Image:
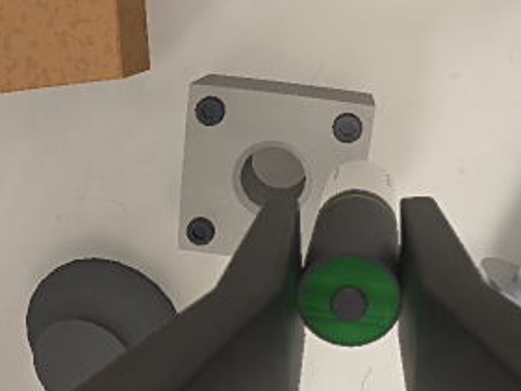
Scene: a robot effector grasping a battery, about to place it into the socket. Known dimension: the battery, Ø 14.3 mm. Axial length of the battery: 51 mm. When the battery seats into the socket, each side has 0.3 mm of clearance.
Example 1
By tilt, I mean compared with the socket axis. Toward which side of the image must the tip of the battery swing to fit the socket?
Left

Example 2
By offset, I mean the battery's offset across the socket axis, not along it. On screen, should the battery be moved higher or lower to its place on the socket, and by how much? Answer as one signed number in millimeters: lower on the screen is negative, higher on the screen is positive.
-1 mm

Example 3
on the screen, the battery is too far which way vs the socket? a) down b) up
b

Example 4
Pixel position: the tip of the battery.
[359, 194]

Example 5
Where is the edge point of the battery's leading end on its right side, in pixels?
[395, 194]

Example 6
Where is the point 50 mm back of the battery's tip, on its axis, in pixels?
[348, 301]

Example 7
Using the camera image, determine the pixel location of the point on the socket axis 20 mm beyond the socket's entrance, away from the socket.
[261, 205]

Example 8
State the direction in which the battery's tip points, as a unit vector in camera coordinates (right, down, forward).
[0.05, -0.40, 0.92]

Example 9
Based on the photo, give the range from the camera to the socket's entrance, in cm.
15.2 cm

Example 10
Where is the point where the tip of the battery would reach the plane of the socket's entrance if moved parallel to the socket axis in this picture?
[358, 175]

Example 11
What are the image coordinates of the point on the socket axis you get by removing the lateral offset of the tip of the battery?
[263, 199]
